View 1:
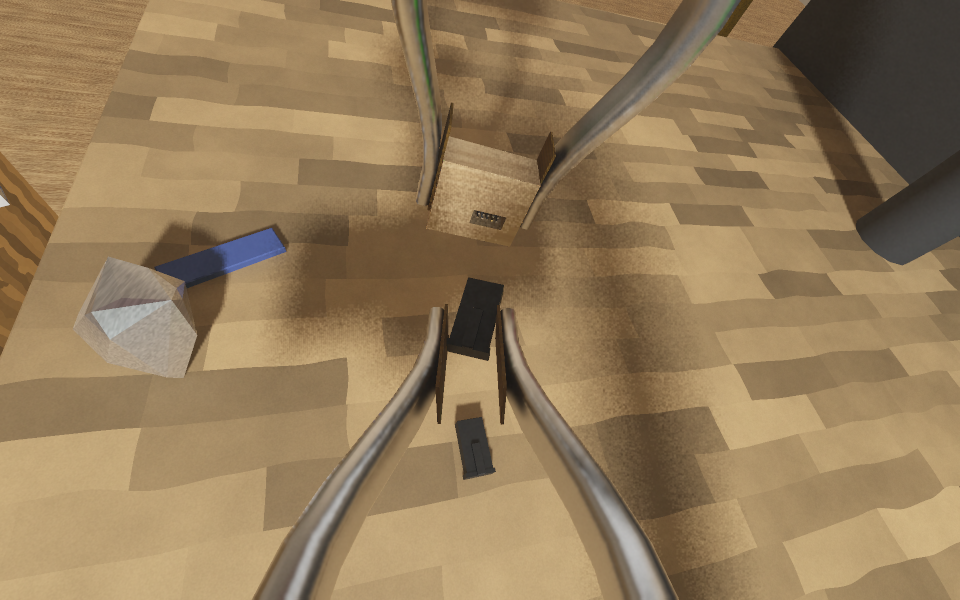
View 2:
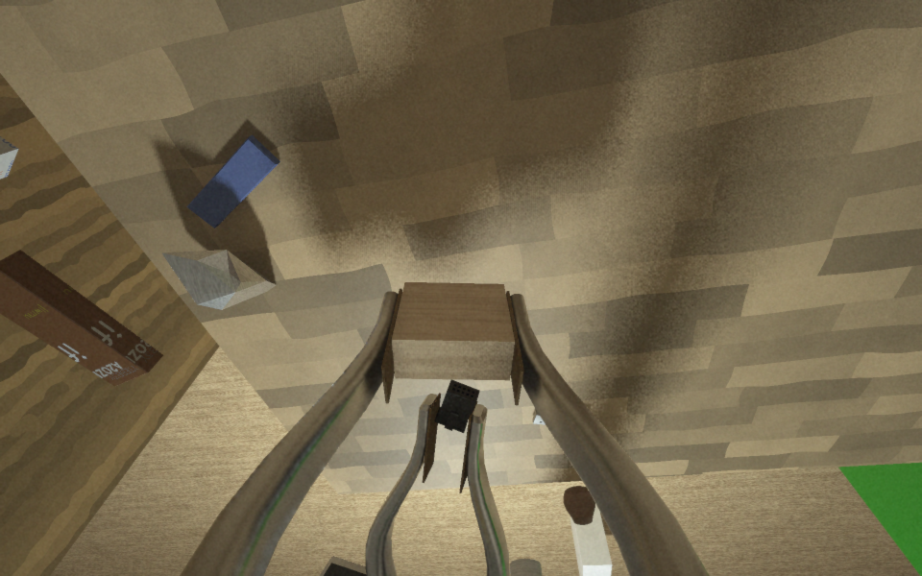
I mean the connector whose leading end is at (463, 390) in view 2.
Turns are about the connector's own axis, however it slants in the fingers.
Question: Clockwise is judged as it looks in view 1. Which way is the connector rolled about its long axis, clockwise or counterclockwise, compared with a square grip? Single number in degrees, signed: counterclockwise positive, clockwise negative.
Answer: +1
